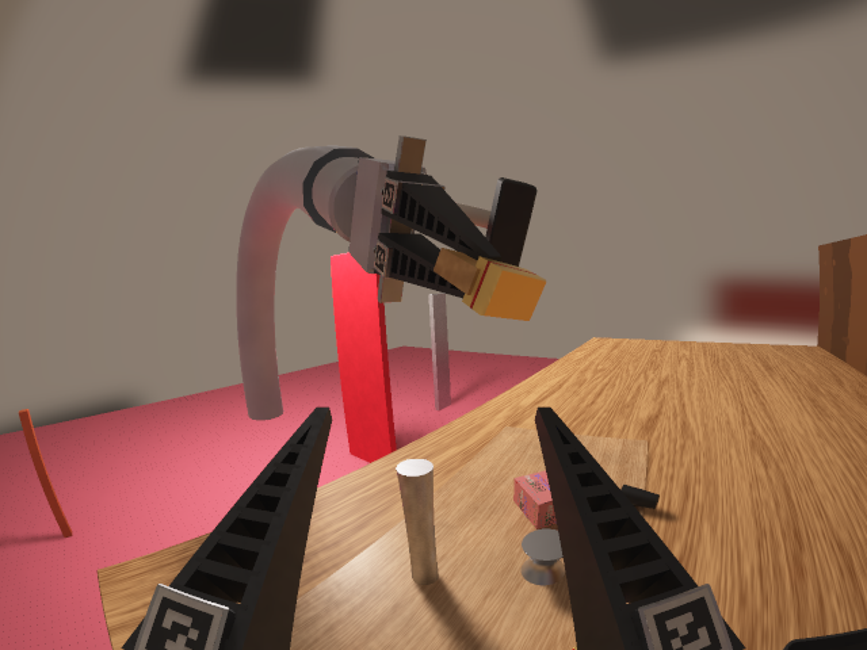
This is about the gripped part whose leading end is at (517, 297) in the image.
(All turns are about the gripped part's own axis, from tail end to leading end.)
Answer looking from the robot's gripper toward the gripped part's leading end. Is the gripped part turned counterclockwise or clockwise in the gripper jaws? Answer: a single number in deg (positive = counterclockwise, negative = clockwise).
11

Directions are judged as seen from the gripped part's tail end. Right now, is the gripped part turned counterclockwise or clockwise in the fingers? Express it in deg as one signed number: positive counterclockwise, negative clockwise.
11

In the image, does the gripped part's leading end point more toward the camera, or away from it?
toward
